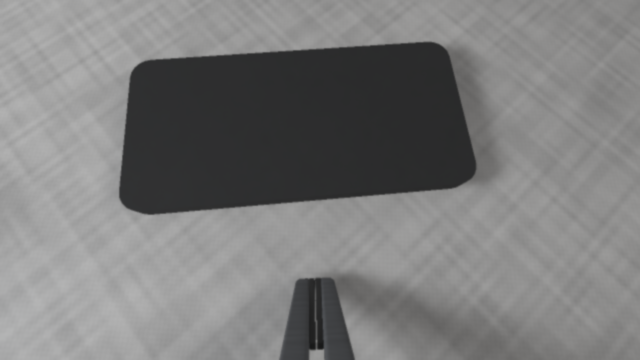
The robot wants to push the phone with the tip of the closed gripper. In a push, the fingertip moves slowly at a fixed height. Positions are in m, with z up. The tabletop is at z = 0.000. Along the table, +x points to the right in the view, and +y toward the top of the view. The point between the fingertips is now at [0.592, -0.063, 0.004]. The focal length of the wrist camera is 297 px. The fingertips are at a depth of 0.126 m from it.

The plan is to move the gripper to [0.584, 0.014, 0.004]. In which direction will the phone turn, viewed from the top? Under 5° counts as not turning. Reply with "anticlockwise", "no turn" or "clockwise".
no turn
